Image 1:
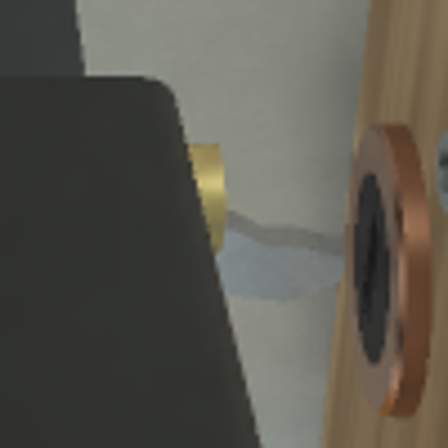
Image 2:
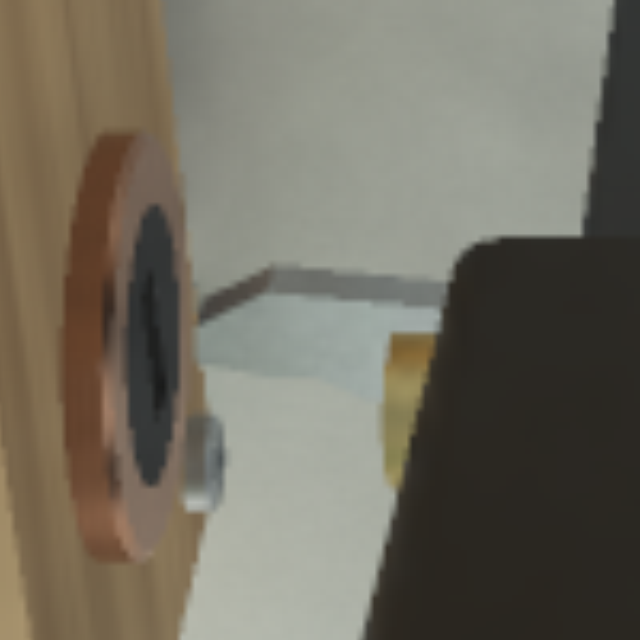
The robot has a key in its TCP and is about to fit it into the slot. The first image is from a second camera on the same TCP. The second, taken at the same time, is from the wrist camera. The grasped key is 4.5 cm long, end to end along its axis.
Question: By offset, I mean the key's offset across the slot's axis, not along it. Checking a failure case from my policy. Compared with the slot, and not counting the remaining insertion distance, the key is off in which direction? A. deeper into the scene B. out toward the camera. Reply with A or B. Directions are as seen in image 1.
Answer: A

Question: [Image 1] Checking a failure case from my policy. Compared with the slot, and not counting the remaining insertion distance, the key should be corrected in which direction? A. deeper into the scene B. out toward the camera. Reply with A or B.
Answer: B

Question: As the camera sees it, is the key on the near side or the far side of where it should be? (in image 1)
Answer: the far side

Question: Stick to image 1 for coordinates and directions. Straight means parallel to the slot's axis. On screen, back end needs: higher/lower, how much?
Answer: Lower, 6°

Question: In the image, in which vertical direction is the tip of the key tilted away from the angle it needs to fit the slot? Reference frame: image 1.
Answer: Down

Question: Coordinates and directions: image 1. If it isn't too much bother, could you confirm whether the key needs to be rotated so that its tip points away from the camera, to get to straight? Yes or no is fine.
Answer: No
